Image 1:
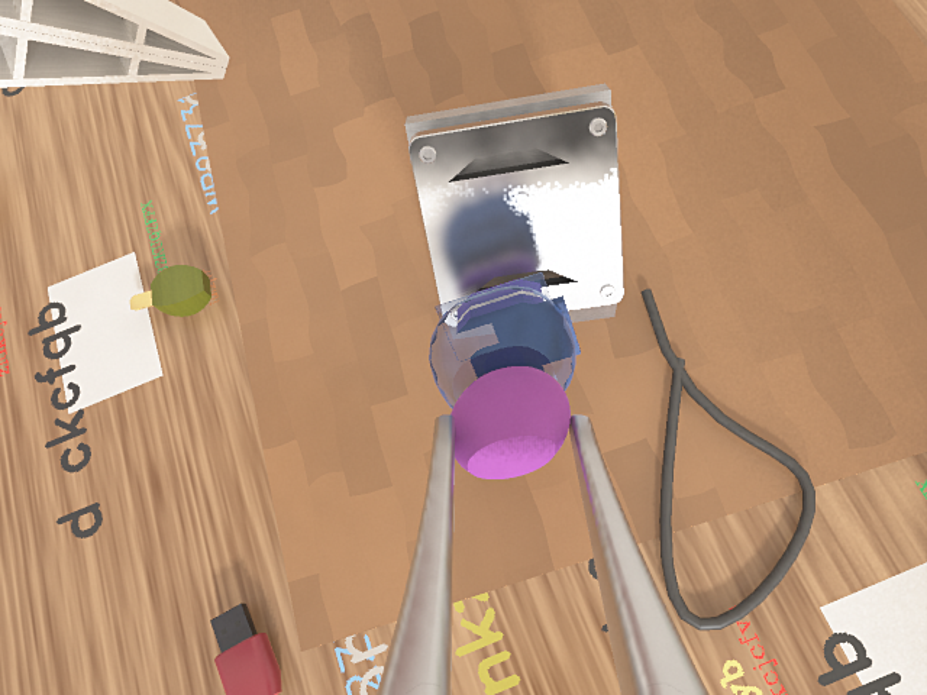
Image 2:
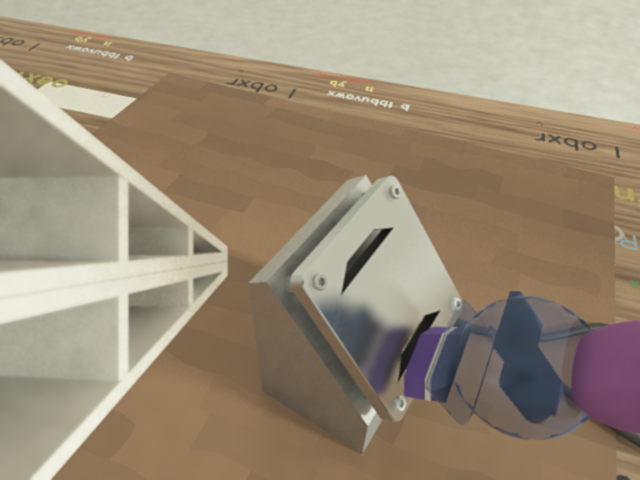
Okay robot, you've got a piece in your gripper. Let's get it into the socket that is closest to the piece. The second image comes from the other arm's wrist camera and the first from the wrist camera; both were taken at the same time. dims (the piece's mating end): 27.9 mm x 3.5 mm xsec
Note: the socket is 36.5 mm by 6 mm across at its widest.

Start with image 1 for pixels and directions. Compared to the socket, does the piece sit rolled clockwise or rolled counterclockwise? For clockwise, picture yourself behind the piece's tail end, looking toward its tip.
Counterclockwise

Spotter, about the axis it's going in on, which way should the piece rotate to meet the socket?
Clockwise

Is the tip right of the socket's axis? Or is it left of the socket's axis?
Left

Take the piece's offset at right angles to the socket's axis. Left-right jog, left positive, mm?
-8.7 mm

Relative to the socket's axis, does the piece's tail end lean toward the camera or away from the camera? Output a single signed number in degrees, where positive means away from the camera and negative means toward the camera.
0

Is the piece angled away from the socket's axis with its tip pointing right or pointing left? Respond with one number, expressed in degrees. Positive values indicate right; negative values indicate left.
0
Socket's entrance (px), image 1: (522, 281)
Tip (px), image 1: (496, 290)
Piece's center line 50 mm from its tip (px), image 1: (504, 378)
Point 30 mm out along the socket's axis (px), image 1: (530, 327)
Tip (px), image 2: (414, 357)
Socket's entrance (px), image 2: (416, 338)
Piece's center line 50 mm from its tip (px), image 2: (566, 368)
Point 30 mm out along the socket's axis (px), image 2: (494, 341)
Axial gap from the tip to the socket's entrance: 3.8 mm
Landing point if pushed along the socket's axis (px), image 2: (405, 356)
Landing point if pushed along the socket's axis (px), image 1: (495, 285)
